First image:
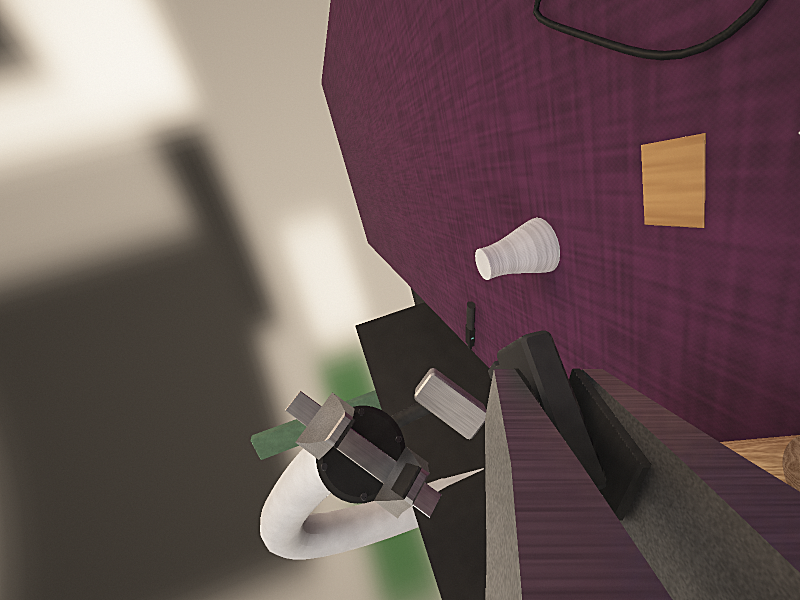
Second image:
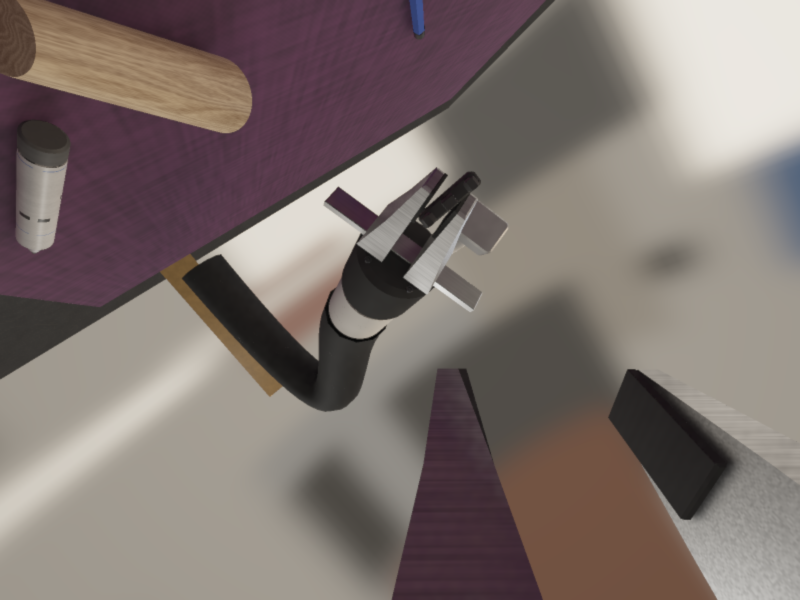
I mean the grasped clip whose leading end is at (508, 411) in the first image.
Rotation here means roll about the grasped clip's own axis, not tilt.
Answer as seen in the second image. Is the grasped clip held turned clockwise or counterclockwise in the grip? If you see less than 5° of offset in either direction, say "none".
Clockwise
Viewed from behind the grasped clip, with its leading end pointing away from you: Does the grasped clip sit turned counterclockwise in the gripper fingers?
Yes
